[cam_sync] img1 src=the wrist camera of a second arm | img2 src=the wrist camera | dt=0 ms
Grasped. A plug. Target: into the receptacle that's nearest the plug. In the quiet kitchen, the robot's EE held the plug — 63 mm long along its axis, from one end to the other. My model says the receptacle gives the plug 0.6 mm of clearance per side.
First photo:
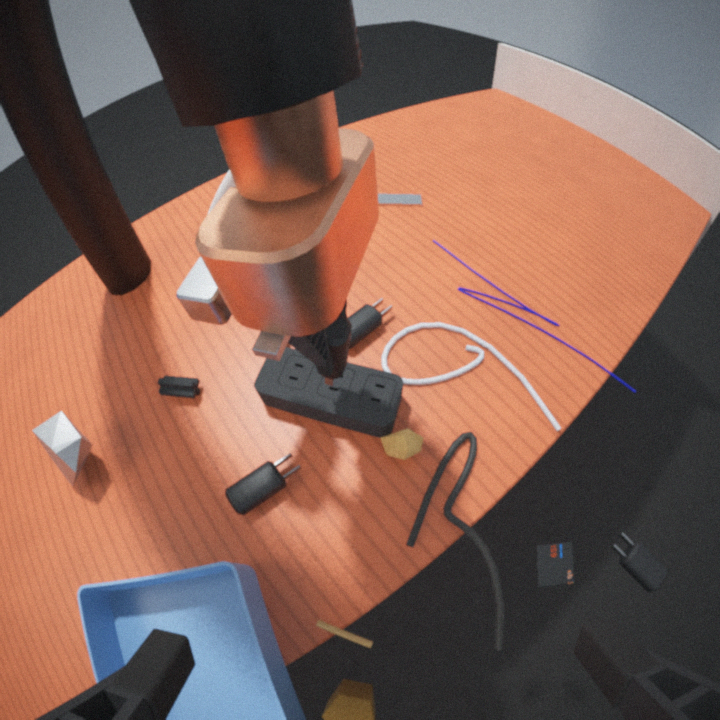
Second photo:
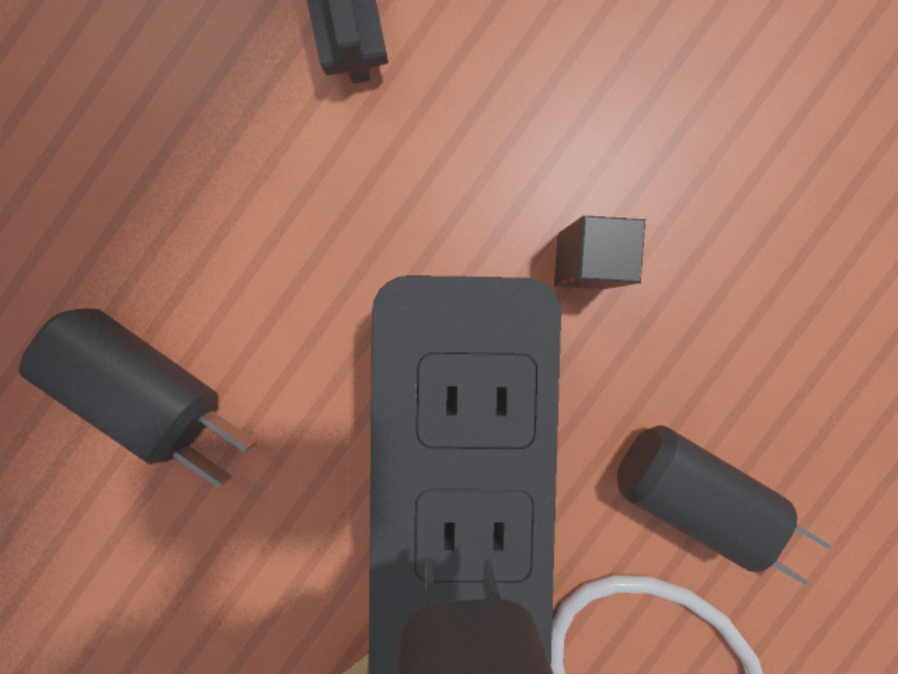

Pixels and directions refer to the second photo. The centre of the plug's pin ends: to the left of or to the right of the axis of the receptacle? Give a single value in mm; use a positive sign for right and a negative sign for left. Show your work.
Tip at [457, 572], receptacle at [474, 536]
Gap along the axis ≈ 16.0 mm
Pushed straight in, it lands at [454, 535]
Its miss has a component of 19.0 px left
Scale that way ≈ 3.89 px/mm
Offset = 19.0 / 3.89 = 4.9 mm
Final answer: -4.9
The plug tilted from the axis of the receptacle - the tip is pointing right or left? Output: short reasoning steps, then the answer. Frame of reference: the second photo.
Tip at [457, 572]
20 mm back along its center line: [469, 653]
If it were straight, that would be at [462, 641]
The difference has a component of 5.4 px right
At about 5.77 px/mm, that's 5.4 / 5.77 = 0.9 mm
Its back end leans asin(0.9 / 20) = 3° that way, so its tip points left
Final answer: Left
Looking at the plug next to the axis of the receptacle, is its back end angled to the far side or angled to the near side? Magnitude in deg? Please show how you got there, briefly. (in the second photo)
Tip at [457, 572]
20 mm back along its center line: [469, 653]
If it were straight, that would be at [462, 641]
The difference has a component of 13.7 px to the far side
At about 5.56 px/mm, that's 13.7 / 5.56 = 2.5 mm
Its back end leans asin(2.5 / 20) = 7° that way, so its tip points to the near side
Final answer: Far side, 7°
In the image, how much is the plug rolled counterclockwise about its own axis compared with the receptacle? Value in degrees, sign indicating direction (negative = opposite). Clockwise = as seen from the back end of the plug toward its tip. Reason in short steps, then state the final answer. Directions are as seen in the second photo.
Across its tip, its midline runs from [425, 574] to [489, 570]
Matched to the receptacle, that would run from [425, 573] to [489, 571]
So it's rolled about 1° counterclockwise
Final answer: +1
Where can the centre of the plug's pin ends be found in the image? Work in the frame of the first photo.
[331, 377]
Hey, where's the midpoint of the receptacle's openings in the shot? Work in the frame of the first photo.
[336, 382]
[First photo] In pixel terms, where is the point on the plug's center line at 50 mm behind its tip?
[334, 339]
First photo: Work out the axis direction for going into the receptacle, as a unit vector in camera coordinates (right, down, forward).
[0.03, 0.53, 0.85]
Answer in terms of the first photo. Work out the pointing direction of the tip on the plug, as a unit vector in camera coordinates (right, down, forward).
[-0.09, 0.55, 0.83]
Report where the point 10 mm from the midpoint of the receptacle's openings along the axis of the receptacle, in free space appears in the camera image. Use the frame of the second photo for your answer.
[477, 558]
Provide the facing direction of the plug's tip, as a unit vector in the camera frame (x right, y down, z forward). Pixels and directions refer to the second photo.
[-0.09, -0.16, 0.98]
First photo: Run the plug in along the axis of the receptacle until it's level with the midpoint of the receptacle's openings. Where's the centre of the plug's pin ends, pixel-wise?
[333, 387]
